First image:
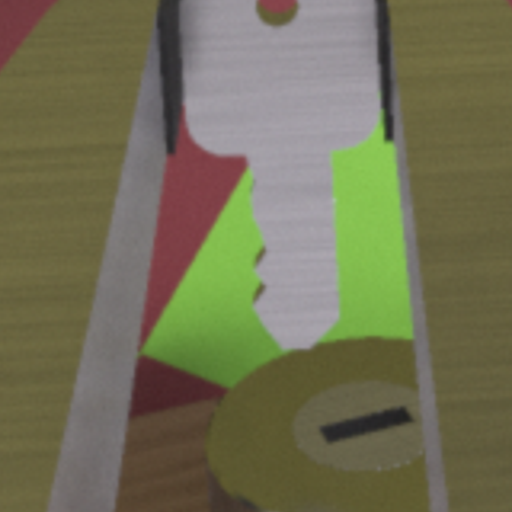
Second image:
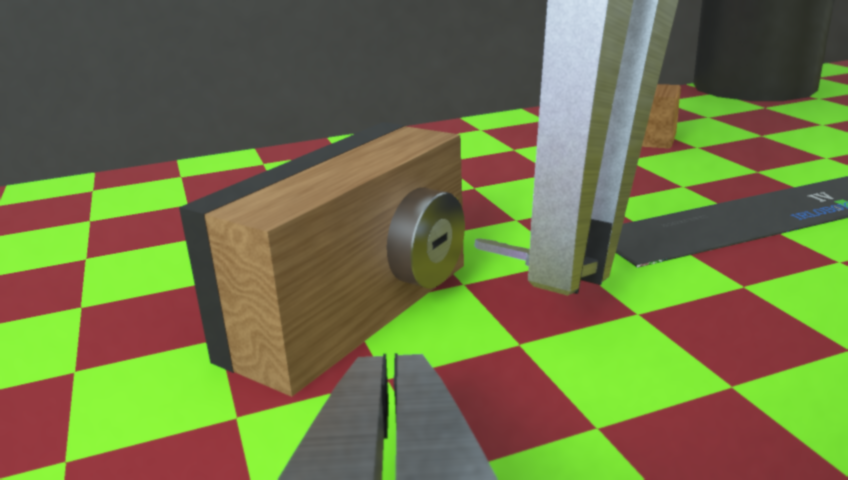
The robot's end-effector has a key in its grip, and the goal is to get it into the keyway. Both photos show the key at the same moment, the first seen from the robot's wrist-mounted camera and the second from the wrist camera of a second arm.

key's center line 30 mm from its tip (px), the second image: (562, 262)
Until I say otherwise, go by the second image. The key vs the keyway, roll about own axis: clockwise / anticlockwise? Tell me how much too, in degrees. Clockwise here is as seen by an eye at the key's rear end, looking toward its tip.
clockwise, 17 degrees
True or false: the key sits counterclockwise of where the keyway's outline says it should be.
False.
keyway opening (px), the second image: (439, 240)
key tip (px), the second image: (476, 242)
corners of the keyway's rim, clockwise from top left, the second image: (431, 242), (447, 231), (447, 239), (432, 250)
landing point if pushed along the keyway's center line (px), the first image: (301, 434)
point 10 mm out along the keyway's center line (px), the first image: (362, 332)
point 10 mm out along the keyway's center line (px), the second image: (466, 247)
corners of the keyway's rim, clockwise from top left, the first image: (318, 427), (404, 405), (414, 422), (327, 444)
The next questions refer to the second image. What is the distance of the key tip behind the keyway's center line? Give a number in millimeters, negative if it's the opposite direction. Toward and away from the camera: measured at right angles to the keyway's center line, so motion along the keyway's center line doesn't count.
+6
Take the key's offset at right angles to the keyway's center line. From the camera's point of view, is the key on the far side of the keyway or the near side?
The far side
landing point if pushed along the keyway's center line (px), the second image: (450, 236)
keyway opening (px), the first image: (366, 424)
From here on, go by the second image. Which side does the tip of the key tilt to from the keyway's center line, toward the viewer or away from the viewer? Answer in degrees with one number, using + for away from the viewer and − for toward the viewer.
0
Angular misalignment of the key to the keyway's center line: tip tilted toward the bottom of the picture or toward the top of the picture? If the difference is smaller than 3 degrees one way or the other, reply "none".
none
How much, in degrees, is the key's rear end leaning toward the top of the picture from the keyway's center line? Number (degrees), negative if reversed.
0
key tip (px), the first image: (296, 342)
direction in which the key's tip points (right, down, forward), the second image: [-0.83, -0.20, 0.53]
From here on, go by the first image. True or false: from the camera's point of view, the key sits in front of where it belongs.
True
